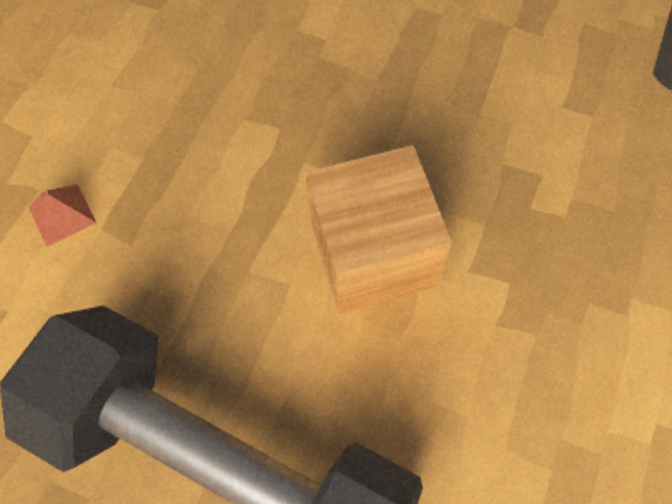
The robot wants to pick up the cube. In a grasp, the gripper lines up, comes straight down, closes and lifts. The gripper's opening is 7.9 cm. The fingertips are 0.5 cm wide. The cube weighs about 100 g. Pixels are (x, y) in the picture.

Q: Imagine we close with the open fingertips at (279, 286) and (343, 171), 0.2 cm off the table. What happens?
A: A finger catches its edge, and pushes it aside.
